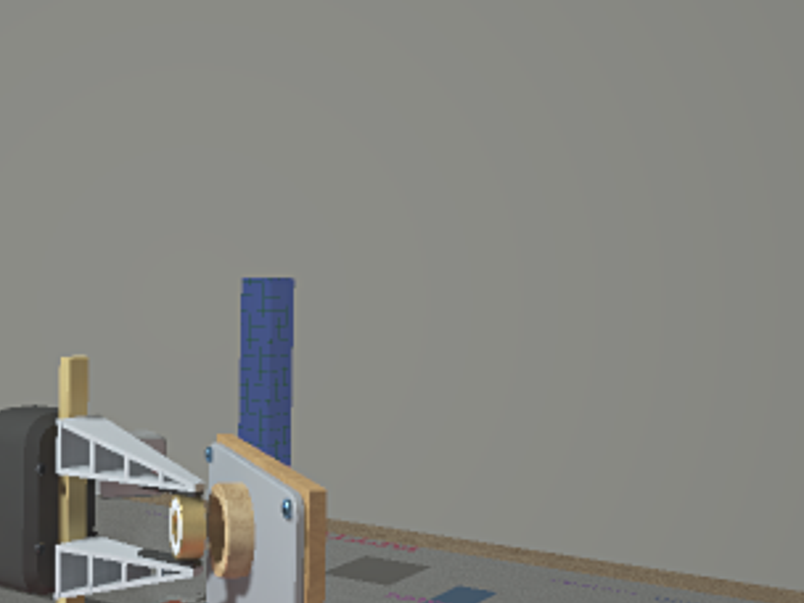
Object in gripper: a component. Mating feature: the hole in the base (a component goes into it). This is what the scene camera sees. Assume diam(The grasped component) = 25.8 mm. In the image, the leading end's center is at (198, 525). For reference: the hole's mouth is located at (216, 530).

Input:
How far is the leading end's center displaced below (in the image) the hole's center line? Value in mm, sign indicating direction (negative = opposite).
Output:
-1.9
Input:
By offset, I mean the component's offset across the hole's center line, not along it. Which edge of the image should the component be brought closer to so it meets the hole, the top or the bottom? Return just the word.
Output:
bottom
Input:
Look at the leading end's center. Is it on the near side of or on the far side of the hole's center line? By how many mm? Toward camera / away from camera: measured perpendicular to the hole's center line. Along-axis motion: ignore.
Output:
Can't tell exactly from this view: somewhere between 6.0 mm to the far side and 25.0 mm to the far side. I'd look again from closer, or from another side.
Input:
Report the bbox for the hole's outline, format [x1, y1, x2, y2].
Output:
[209, 496, 224, 564]
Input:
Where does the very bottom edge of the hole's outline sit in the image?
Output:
(217, 564)
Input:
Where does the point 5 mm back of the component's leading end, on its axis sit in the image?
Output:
(186, 526)
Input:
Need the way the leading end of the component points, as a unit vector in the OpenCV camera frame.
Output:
[0.98, 0.01, 0.21]
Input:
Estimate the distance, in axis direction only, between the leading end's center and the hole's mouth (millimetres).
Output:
4.9 mm
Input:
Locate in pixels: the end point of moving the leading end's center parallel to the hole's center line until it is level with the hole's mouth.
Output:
(210, 525)
